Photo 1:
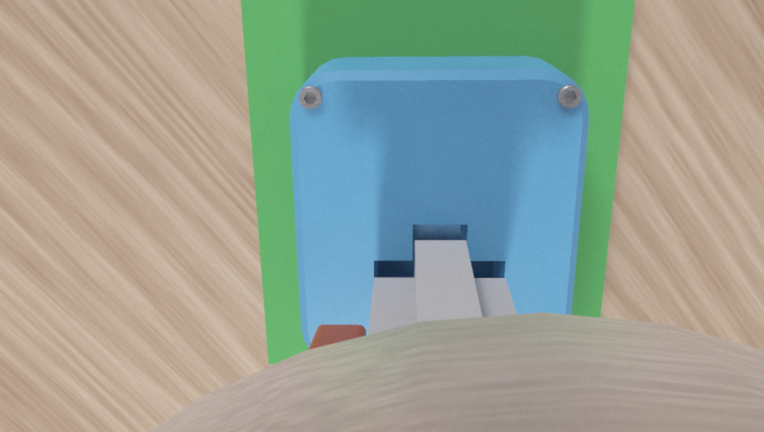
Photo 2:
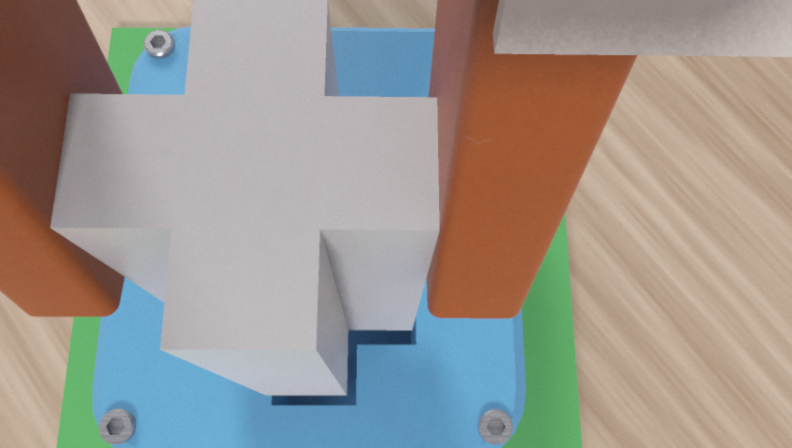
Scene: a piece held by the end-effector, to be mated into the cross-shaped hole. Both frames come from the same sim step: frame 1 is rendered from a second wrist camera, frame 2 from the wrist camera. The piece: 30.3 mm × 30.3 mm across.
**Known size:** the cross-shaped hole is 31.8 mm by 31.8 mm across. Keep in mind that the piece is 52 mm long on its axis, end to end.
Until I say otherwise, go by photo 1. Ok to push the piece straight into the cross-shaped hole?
Yes. It's lined up and straight, so guide it straight in.
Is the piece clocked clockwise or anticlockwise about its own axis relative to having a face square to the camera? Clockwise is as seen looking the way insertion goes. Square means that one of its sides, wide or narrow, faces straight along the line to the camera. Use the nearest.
Clockwise
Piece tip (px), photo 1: [439, 300]
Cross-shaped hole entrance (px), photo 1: [438, 285]
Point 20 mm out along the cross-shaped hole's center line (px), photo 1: [442, 324]
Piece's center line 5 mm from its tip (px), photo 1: [440, 310]
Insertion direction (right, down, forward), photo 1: [0.04, -0.34, 0.94]
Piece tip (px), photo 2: [310, 291]
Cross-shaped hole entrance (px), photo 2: [317, 303]
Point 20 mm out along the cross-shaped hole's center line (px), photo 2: [304, 275]
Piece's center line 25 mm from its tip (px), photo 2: [290, 247]
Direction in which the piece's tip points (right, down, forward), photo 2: [-0.02, 0.29, 0.96]
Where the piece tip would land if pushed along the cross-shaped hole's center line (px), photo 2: [315, 302]
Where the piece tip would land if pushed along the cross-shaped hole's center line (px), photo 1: [437, 284]
